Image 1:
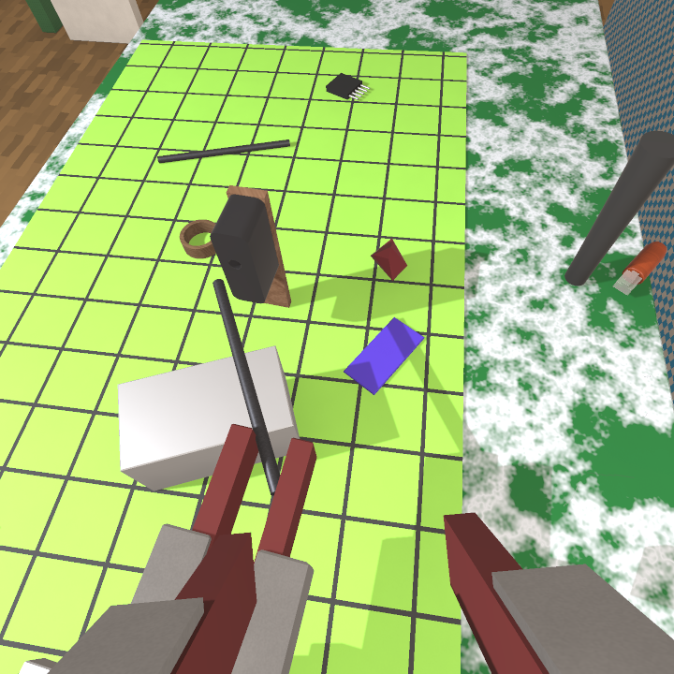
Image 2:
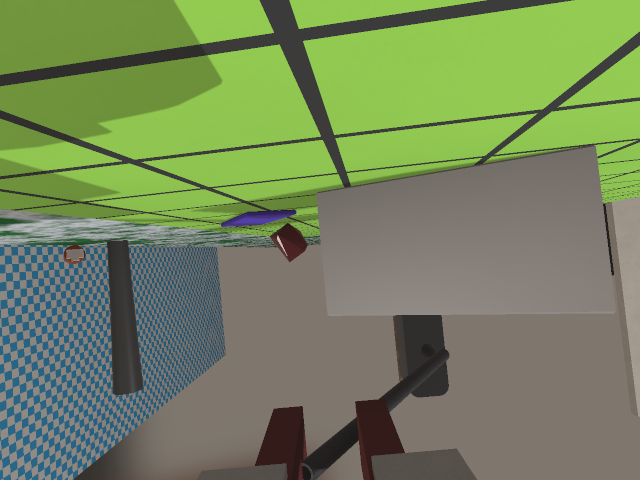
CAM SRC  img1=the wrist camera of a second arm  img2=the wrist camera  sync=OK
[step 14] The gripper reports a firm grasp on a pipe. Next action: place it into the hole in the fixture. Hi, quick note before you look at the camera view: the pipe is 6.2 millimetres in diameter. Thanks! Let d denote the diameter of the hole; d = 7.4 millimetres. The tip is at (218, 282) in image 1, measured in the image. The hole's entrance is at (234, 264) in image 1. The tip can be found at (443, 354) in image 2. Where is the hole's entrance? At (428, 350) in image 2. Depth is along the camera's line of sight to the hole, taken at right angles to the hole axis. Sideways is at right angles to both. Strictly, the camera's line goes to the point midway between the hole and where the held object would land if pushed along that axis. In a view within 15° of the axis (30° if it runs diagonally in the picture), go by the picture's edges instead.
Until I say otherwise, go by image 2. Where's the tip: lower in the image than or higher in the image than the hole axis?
Higher
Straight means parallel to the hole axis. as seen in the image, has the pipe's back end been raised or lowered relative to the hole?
it's been lowered.
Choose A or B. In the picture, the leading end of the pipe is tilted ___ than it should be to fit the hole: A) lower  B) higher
B
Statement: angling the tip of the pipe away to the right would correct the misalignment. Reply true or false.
false
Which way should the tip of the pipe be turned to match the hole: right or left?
Left
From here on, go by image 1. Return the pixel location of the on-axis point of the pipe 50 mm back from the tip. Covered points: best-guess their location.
(238, 355)
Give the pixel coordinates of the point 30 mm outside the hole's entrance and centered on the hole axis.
(215, 307)
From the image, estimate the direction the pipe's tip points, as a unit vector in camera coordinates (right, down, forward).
[-0.34, -0.79, 0.51]
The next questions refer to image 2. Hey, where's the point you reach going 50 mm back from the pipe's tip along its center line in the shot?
(405, 387)
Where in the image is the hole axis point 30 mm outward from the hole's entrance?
(442, 364)
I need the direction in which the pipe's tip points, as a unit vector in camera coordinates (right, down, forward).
[0.56, -0.05, 0.83]
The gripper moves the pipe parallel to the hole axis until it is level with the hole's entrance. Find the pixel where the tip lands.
(436, 348)
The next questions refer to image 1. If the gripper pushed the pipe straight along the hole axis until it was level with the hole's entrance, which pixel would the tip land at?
(226, 263)
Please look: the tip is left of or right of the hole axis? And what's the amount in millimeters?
Left, 4.2 mm
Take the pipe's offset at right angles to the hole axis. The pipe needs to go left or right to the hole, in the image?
Right
